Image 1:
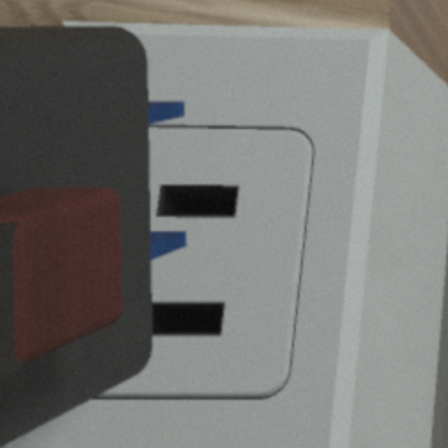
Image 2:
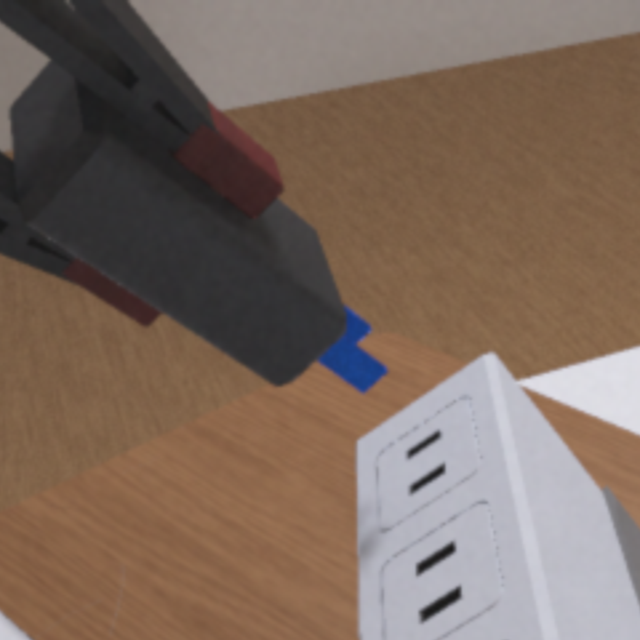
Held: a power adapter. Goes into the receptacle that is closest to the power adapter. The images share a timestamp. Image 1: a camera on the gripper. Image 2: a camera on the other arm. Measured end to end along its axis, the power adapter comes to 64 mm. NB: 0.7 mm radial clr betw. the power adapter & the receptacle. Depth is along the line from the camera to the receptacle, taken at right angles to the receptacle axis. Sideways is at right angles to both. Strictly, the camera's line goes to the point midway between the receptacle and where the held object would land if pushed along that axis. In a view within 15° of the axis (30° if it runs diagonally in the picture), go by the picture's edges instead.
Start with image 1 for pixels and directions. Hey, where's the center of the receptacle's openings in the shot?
[190, 259]

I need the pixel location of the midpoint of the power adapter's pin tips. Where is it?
[155, 173]

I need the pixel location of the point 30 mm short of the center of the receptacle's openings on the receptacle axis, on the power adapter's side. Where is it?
[69, 234]

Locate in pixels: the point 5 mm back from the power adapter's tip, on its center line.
[127, 181]

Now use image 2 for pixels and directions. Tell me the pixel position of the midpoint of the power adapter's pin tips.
[368, 359]

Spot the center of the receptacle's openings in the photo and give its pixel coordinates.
[425, 461]

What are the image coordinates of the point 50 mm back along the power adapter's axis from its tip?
[131, 183]

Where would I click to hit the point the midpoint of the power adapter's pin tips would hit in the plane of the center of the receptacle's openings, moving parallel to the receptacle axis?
[434, 435]

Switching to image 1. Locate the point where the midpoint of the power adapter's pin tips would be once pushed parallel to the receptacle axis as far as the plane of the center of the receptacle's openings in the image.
[225, 197]

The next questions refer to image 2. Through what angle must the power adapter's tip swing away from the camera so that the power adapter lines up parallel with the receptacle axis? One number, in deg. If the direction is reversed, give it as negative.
-14

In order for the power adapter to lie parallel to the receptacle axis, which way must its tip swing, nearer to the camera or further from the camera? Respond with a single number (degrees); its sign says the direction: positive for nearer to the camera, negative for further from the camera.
+14

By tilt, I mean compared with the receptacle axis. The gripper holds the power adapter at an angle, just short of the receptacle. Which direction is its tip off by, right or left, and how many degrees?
Right, 11 degrees

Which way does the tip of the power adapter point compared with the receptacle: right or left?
Right

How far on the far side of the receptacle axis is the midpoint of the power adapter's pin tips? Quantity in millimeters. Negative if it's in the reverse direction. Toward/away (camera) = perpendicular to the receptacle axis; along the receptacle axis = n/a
+5.7

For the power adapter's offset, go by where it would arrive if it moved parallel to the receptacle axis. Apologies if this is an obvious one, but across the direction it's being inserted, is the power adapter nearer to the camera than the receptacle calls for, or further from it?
further

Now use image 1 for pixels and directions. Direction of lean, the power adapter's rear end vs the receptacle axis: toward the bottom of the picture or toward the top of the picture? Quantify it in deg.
Down, 17°
